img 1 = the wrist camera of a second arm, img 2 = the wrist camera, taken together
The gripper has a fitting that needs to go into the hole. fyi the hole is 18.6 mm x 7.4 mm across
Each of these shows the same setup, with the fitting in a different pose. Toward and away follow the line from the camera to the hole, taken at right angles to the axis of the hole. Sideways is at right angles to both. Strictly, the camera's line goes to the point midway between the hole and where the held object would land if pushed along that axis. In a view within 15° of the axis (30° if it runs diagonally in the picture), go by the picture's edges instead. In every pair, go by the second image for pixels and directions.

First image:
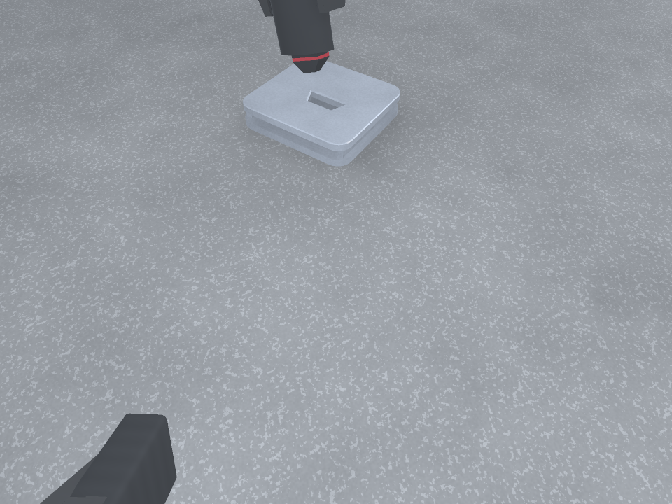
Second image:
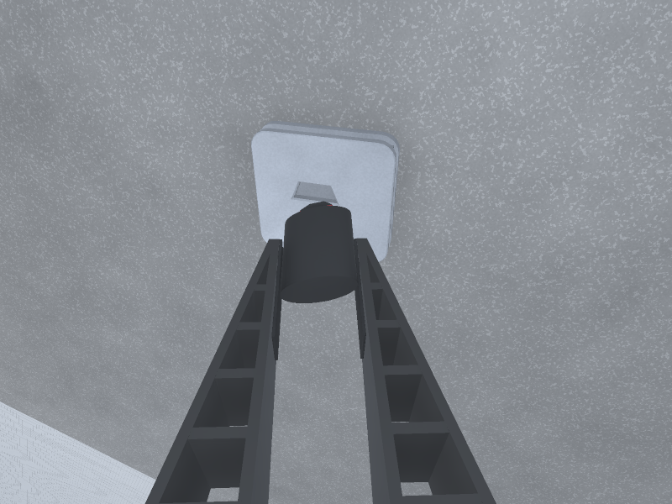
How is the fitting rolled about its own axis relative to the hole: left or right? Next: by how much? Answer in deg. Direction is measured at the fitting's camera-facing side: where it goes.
Left, 12.0 degrees
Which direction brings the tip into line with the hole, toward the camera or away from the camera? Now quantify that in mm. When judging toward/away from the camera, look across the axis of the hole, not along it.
Away, 4.7 mm
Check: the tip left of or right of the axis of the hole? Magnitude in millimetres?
Right, 3.4 mm
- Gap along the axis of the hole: 13.1 mm

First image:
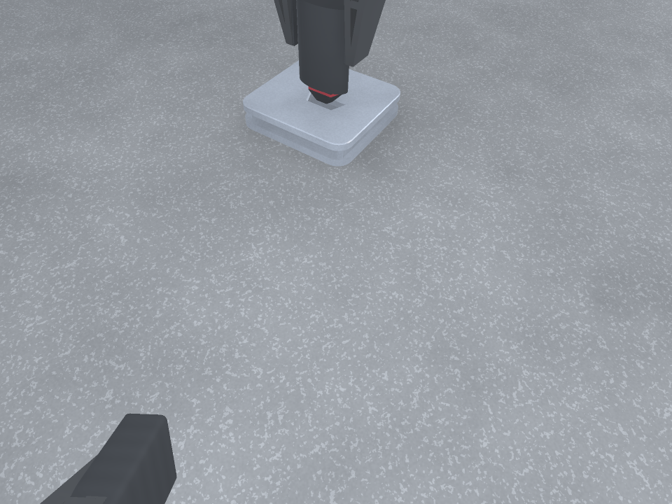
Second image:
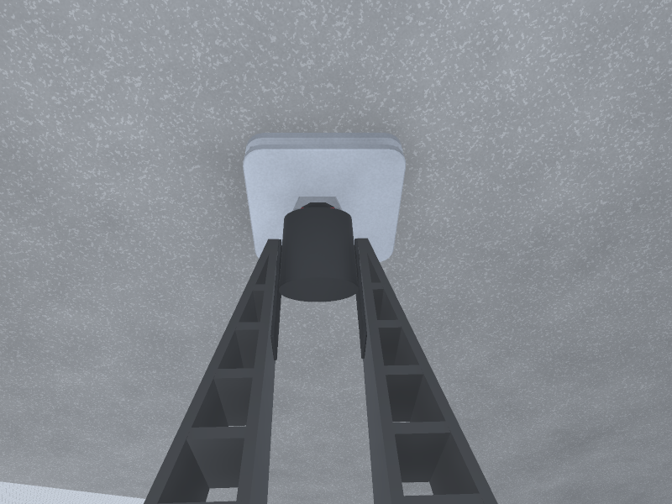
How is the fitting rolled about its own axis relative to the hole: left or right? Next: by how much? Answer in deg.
0.0 degrees
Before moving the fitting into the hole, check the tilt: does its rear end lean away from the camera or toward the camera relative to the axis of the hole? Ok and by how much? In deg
0.0 degrees
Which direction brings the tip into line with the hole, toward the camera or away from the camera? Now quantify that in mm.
Away, 0.3 mm
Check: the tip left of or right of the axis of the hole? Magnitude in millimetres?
Right, 0.1 mm
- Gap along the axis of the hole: 0.2 mm

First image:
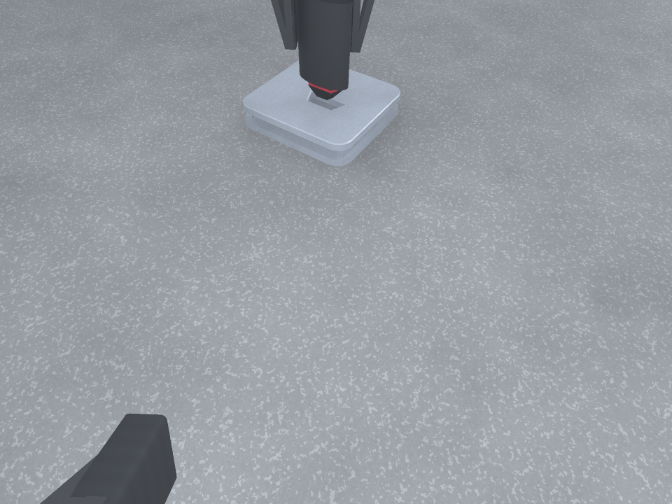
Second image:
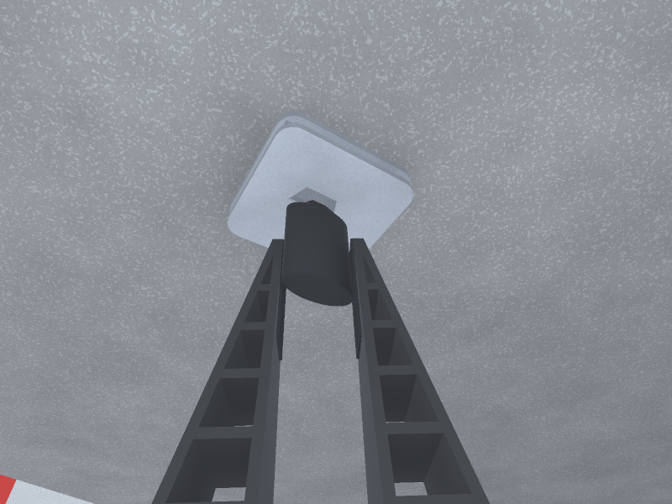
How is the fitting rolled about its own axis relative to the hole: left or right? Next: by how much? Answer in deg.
0.0 degrees
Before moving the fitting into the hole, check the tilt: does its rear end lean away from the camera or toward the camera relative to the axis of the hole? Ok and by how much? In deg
Toward, 0.2 degrees
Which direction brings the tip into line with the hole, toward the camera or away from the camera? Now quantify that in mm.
Away, 0.3 mm
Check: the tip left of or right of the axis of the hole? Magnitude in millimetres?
Right, 0.2 mm
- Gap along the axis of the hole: 2.1 mm

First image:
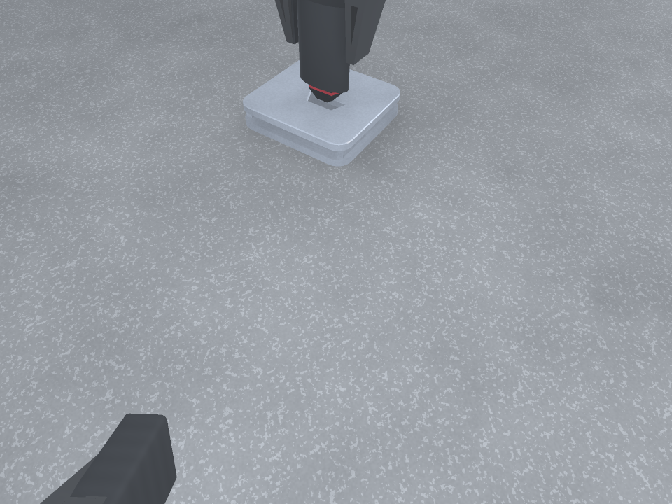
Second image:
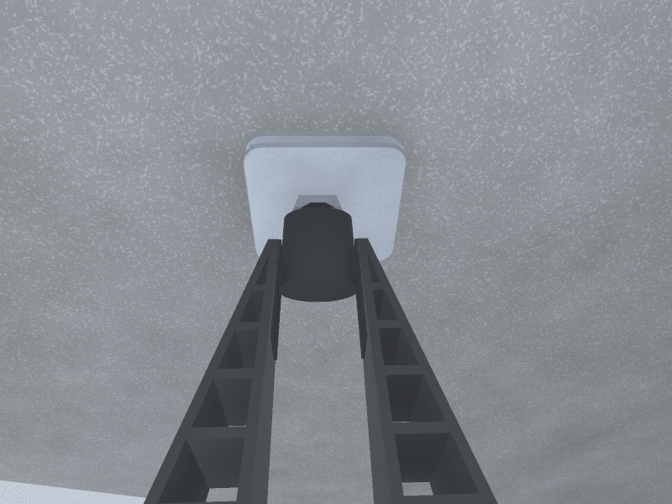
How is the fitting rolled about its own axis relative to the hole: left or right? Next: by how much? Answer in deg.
0.0 degrees
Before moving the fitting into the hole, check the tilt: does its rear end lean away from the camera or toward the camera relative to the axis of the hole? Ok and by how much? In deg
0.0 degrees
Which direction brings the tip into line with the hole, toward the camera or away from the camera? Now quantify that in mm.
0.0 mm
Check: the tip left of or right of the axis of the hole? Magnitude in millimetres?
0.0 mm
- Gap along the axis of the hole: 0.8 mm

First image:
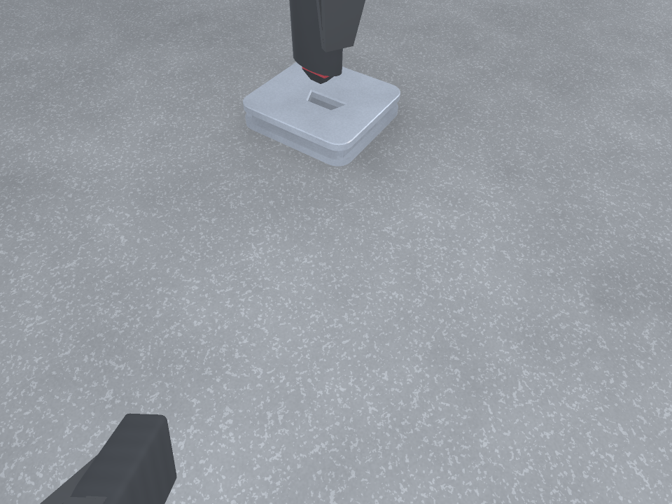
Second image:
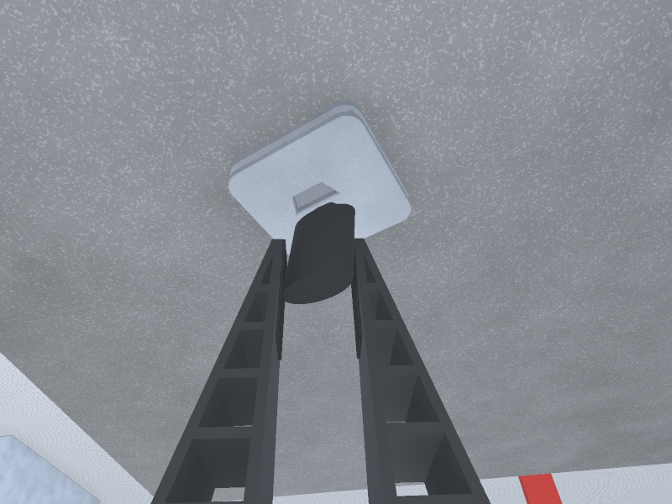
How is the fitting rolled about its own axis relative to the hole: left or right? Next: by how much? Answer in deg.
Right, 0.8 degrees
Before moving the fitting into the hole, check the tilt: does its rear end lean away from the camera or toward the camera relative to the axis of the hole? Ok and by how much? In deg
Toward, 3.4 degrees
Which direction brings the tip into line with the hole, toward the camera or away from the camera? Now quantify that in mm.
Away, 0.7 mm
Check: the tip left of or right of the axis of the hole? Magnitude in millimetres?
Right, 4.8 mm
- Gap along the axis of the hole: 7.5 mm
